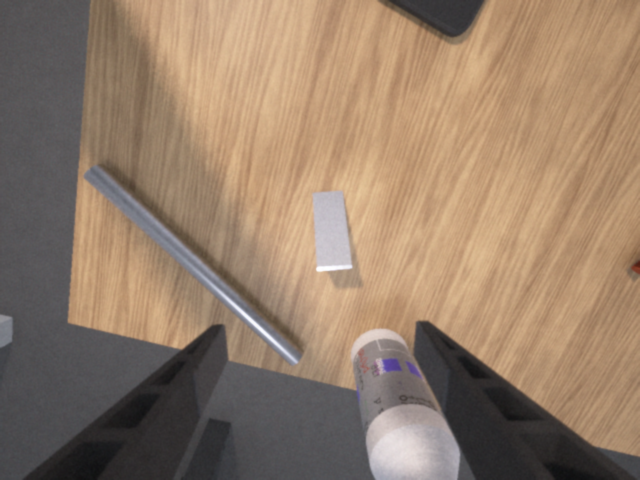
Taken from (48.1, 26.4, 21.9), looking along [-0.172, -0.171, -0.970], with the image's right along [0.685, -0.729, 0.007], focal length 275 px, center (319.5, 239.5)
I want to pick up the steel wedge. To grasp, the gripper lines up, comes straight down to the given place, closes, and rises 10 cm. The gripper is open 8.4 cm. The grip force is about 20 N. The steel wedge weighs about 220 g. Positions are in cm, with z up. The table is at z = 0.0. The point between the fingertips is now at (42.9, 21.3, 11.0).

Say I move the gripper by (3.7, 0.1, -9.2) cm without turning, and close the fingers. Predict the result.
It's held firmly, and lifts cleanly.
